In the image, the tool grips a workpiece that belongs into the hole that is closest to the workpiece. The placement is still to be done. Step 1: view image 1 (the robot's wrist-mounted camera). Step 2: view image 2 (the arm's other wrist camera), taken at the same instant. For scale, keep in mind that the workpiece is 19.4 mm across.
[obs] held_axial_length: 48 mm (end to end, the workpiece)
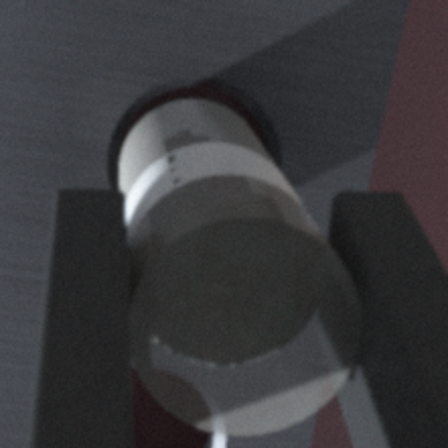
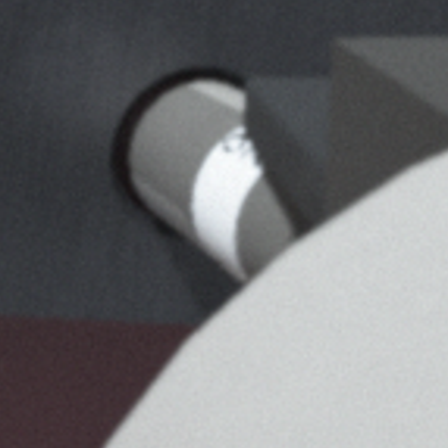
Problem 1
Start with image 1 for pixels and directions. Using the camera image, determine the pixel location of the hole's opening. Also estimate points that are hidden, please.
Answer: (194, 163)

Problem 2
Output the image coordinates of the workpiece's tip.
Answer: (190, 167)

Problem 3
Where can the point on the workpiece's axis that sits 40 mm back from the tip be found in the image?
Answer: (231, 289)

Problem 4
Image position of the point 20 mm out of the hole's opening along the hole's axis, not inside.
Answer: (210, 211)

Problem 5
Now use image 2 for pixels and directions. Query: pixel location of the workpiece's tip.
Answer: (197, 152)

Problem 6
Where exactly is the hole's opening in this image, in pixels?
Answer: (195, 154)

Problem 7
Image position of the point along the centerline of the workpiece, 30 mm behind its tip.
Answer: (293, 212)

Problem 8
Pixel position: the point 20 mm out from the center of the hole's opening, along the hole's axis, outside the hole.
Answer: (255, 192)

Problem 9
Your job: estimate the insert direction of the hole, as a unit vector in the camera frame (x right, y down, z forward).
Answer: [-0.23, -0.27, 0.94]

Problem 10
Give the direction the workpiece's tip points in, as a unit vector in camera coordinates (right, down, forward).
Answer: [-0.23, -0.27, 0.94]

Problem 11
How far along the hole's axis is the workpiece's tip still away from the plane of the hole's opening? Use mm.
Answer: 1.2 mm

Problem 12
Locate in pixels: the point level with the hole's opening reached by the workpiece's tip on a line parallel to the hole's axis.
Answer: (194, 150)

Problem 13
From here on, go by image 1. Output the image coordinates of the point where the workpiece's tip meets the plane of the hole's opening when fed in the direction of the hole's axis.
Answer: (189, 165)
